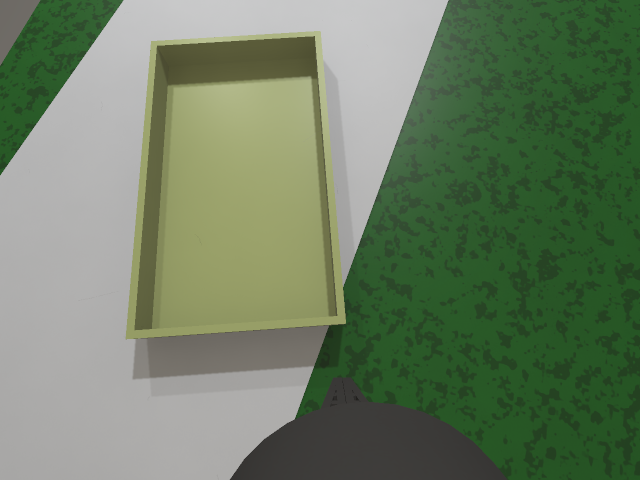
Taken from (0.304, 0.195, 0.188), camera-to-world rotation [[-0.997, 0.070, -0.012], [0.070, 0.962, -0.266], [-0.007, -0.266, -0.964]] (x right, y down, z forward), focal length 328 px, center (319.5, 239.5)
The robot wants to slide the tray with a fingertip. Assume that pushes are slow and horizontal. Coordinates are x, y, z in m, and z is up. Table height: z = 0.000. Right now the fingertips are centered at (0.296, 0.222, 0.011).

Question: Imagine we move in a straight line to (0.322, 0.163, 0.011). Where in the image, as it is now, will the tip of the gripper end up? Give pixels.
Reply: (286, 272)

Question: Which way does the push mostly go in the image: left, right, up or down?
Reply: up

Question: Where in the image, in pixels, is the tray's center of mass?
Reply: (242, 176)

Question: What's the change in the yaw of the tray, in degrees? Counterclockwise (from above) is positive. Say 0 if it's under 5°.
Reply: 0
